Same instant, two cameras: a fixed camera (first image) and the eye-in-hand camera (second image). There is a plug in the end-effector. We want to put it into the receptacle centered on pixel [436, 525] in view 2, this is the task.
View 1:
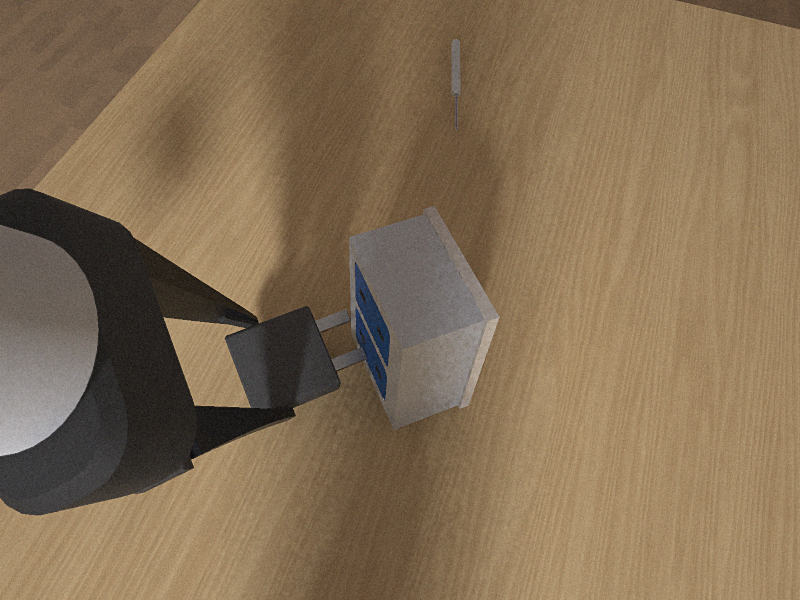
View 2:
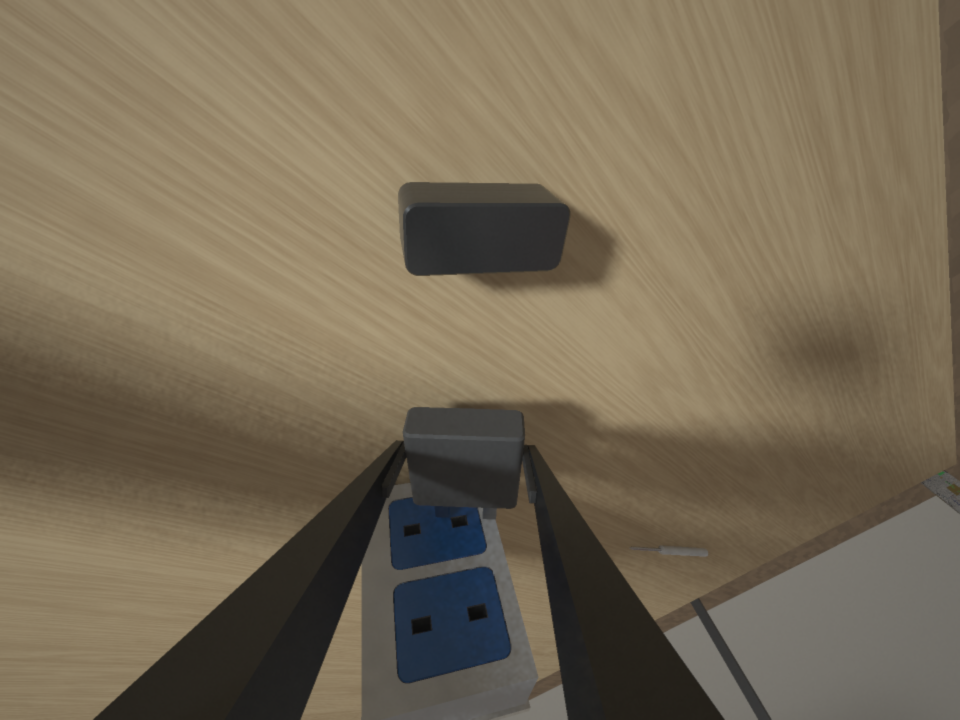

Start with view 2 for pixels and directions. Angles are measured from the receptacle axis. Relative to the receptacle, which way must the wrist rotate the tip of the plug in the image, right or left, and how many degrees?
Left, 2 degrees
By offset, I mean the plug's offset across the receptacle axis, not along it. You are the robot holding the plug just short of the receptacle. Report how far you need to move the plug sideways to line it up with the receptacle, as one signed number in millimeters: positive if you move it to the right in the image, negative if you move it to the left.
-13.9 mm
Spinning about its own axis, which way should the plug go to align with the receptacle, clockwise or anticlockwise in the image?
It should go anticlockwise.
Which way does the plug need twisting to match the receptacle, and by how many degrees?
Counterclockwise, 15°
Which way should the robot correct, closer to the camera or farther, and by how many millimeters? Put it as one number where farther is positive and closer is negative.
-4.2 mm
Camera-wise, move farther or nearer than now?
Nearer
